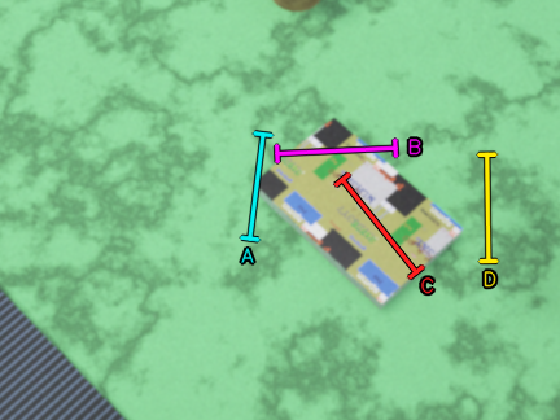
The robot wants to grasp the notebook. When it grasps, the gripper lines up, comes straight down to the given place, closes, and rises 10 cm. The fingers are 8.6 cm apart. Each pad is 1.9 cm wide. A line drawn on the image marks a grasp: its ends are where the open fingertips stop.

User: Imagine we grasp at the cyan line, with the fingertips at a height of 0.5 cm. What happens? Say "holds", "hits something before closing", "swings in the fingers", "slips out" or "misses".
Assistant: slips out
